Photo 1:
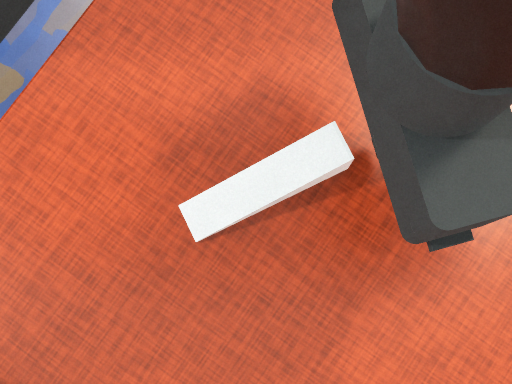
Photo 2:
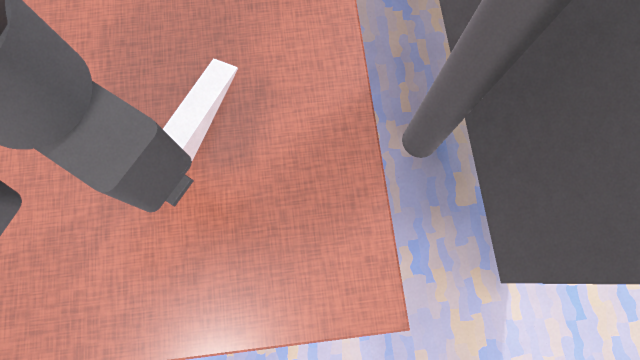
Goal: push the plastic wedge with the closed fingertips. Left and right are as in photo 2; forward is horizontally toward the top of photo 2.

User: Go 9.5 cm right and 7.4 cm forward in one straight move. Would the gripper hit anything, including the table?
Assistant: Yes
